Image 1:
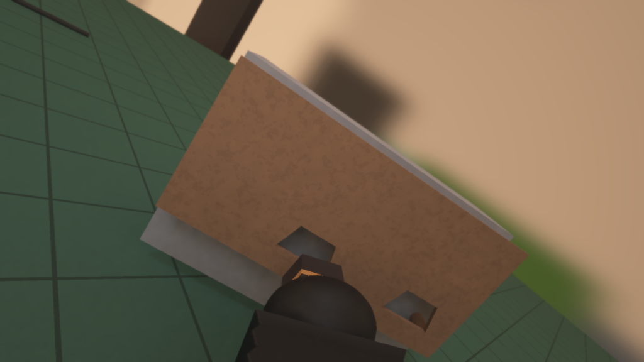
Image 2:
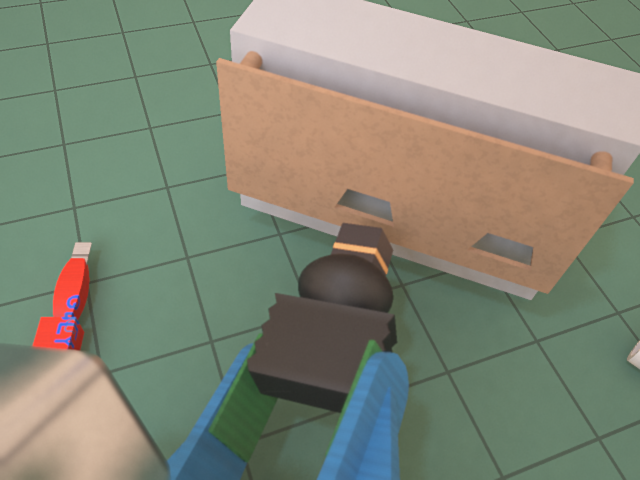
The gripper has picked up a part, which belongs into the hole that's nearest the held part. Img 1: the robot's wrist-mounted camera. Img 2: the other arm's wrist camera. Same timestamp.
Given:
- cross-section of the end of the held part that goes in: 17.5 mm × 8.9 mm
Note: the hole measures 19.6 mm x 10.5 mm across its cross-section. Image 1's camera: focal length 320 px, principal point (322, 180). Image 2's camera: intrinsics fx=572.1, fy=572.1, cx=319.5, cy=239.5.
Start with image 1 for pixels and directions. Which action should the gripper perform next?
Twist the part 13 degrees clockwise, as seen from its tail end. Shift the part 2 mm left and 1 mm toward the camera. Then slide it straight in.
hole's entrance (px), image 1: (309, 248)
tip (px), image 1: (316, 271)
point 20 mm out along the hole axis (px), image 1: (308, 288)
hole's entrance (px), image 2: (366, 206)
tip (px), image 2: (363, 234)
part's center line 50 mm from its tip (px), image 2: (312, 390)
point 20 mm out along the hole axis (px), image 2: (345, 256)
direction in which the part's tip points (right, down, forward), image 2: [0.30, -0.76, 0.58]
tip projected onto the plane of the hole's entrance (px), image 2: (373, 208)
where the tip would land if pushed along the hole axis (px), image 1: (316, 252)
